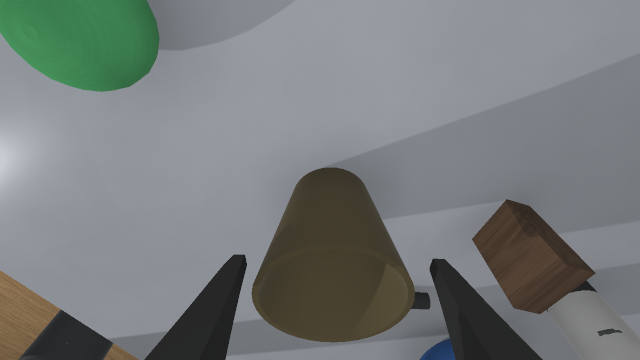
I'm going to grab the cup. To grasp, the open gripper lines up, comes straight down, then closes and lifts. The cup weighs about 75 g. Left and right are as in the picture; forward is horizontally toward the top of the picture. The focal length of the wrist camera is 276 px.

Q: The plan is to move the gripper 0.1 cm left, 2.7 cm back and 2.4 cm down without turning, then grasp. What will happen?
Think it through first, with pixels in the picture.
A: Open fingertips: (258, 258) and (409, 261)
Their height above the table: 5.3 cm
Way in: clear.
The fingers overlap it by 3.8 cm from their tips.
Width at the pads: 8.6 cm
Once gripped, the pads press on it head-on.
Weight: about 75 g
Center of mass: (331, 236), 1.1 cm horizontally from the middle of where it's gripped
The pads can hold that.
Answer: It's held firmly, and lifts cleanly.

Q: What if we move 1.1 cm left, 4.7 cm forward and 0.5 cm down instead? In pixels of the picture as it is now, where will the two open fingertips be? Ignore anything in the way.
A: (210, 182) and (426, 187)

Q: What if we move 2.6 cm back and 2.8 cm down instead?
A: (261, 252) and (409, 255)

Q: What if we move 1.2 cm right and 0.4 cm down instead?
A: (269, 254) and (450, 258)

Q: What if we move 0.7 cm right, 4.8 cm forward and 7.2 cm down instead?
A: (271, 126) and (423, 129)
